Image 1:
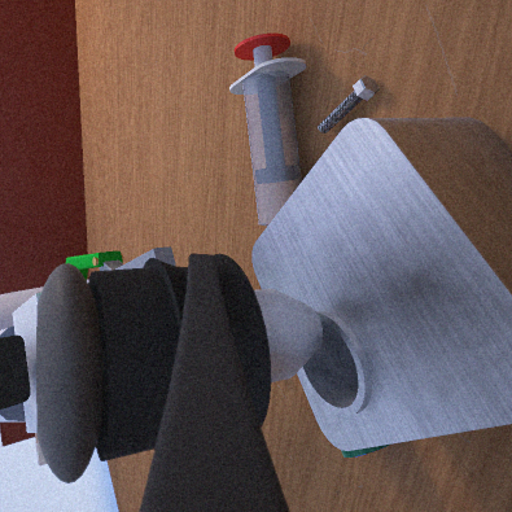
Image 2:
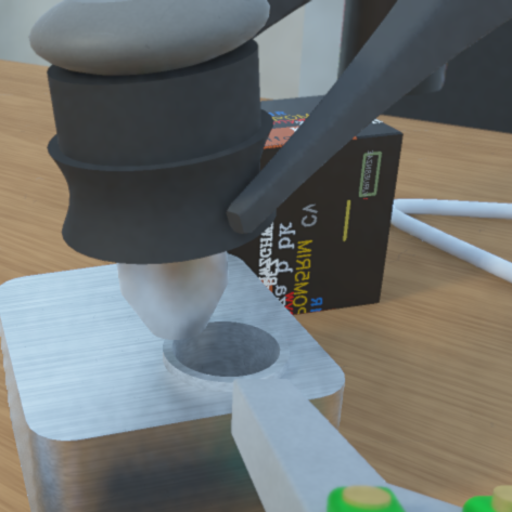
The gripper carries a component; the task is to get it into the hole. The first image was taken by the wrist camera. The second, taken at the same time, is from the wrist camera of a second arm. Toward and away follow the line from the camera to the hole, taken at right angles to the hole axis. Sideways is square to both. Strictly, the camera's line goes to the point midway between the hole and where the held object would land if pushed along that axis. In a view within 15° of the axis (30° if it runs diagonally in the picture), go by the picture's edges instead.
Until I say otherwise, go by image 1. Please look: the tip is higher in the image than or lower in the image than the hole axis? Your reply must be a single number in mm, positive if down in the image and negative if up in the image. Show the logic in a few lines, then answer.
Tip at (307, 327), hole at (325, 362)
Gap along the axis ≈ 4.8 mm
Pushed straight in, it lands at (320, 324)
Its miss has a component of 38.3 px up in the image
Scale that way ≈ 3.56 px/mm
Offset = 38.3 / 3.56 = 10.8 mm
Final answer: -10.8
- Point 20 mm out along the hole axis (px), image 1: (271, 380)
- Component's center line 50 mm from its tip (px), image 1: (146, 351)
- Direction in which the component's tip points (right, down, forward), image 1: [0.93, -0.01, 0.36]
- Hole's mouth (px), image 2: (225, 347)
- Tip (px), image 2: (178, 324)
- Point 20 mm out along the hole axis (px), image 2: (228, 272)
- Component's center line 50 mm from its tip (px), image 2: (157, 119)
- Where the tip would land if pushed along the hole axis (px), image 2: (178, 342)
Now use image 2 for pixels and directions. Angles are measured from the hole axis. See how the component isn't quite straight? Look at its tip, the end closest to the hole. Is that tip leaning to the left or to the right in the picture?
Right
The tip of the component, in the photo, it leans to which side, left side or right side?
right
